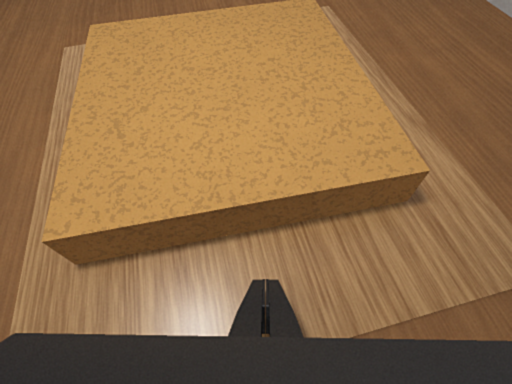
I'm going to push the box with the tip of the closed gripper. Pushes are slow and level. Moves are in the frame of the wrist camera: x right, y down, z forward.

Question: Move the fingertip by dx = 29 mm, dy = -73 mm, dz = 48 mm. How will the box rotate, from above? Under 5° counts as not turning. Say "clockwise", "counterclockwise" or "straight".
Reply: counterclockwise

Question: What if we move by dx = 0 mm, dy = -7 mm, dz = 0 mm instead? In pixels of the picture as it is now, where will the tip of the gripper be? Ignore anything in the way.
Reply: (265, 278)

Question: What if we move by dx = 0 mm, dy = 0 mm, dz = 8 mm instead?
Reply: (265, 286)

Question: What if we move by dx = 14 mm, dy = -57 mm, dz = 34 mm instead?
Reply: (285, 183)

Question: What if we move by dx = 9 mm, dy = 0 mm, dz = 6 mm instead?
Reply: (281, 287)
